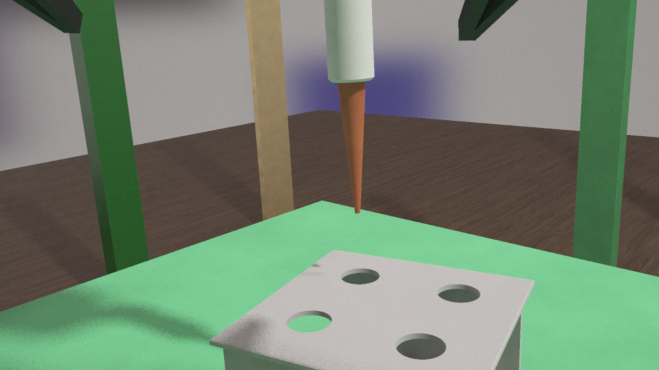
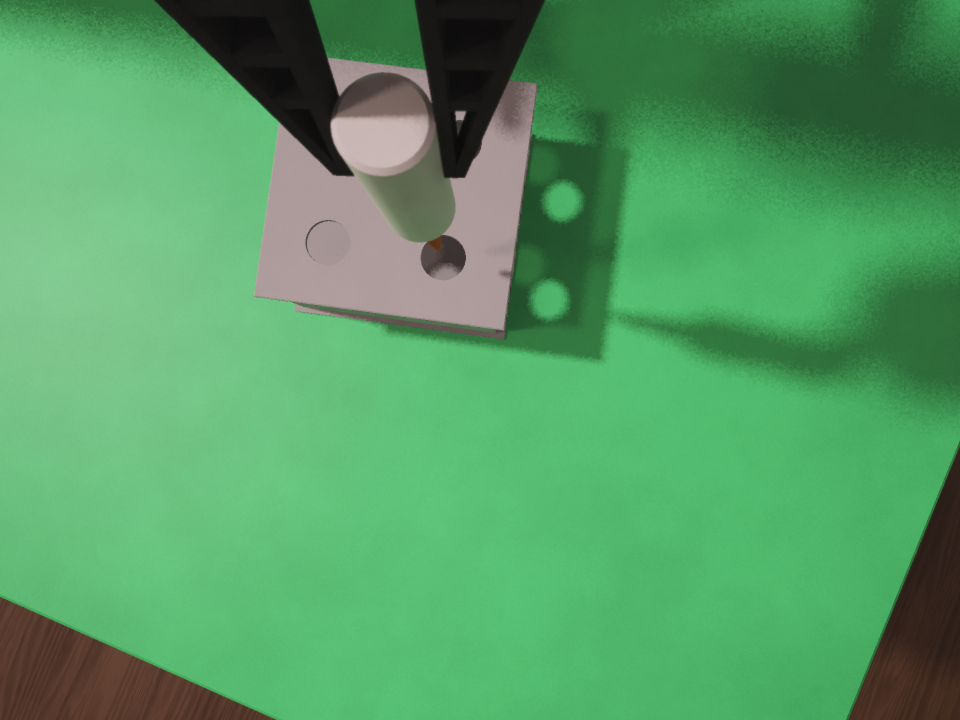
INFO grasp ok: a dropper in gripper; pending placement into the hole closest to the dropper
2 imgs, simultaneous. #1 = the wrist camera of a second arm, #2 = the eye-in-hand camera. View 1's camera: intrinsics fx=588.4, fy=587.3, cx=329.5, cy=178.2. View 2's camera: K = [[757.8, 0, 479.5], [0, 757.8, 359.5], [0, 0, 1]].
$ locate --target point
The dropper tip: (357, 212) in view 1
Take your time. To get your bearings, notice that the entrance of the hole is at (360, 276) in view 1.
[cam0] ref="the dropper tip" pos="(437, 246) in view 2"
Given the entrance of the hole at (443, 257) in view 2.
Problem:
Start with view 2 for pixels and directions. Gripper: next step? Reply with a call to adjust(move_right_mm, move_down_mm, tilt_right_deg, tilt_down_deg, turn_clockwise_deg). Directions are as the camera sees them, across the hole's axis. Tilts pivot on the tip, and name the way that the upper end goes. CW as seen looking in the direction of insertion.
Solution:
adjust(-0.3, -1.0, 0, 0, 0)
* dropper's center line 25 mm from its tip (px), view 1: (354, 147)
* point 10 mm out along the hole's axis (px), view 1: (359, 251)
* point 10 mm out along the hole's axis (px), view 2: (440, 252)
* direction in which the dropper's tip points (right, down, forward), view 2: [0.02, 0.03, 1.00]
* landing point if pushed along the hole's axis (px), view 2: (444, 260)
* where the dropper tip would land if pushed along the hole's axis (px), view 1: (360, 275)
